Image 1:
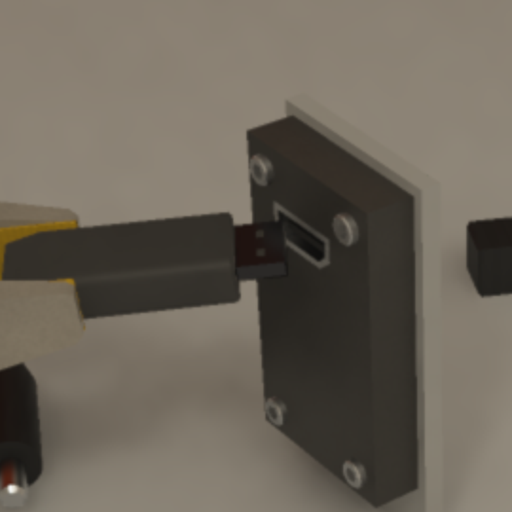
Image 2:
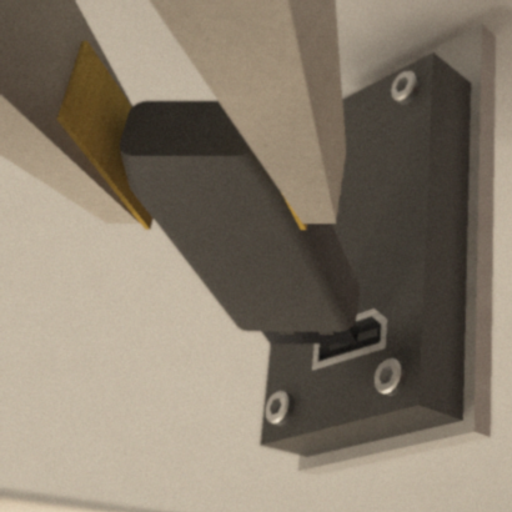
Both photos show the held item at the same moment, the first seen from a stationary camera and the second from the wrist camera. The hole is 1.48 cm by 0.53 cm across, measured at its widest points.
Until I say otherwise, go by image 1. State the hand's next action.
Tilt the held item's back end 14° toward the bottom of the picture and 31° to the near side, pivoting on its tip. Move the held item 1 mm toward the top of the picture and 2 mm to the far side. Then push it straight in.

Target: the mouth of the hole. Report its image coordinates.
(301, 238)

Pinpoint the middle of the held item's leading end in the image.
(286, 251)

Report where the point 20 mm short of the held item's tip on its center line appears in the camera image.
(174, 263)

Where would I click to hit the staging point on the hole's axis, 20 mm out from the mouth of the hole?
(208, 272)

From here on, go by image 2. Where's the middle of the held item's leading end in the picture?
(315, 332)

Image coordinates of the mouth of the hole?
(349, 338)

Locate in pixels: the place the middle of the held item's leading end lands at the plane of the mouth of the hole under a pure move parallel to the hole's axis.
(339, 341)

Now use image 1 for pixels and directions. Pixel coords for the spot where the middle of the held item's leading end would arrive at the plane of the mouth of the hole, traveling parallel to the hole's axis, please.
(309, 242)
